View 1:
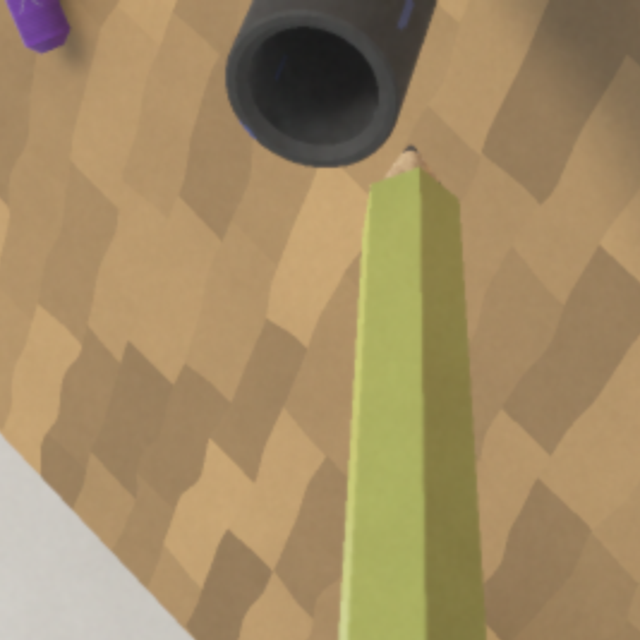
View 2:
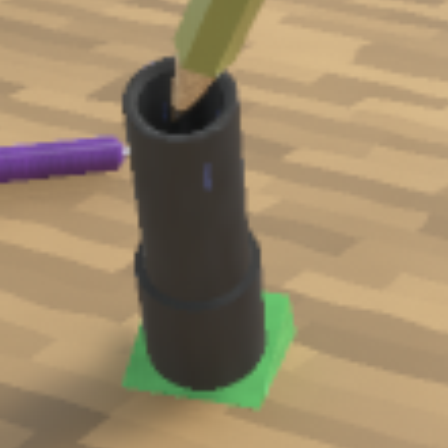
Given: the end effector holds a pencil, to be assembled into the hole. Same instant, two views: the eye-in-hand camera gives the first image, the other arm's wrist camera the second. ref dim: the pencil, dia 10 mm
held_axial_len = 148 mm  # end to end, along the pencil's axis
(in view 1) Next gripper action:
Tilt the pencil's back end 4° left and 20° away from the camera, pivoting on its leading end. Shift the pencil 12 mm left and 5 mm away from the camera. Then push it straight in.
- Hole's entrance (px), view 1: (311, 93)
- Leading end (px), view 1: (410, 149)
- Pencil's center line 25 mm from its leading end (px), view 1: (410, 228)
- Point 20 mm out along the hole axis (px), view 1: (269, 201)
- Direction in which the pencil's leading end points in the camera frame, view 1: [0.00, -0.54, 0.84]
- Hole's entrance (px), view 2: (180, 97)
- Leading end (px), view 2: (174, 117)
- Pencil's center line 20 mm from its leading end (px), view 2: (202, 55)
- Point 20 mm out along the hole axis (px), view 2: (171, 13)
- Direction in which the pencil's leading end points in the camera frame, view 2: [-0.21, 0.39, 0.90]
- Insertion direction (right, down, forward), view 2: [0.08, 0.58, 0.81]
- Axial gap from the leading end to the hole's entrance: 10 mm
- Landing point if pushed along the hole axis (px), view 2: (178, 156)
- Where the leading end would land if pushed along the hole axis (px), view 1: (427, 98)

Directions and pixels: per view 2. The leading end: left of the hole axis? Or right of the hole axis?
Left

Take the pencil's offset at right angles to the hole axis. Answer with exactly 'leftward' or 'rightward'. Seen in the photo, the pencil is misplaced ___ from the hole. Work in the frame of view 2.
leftward
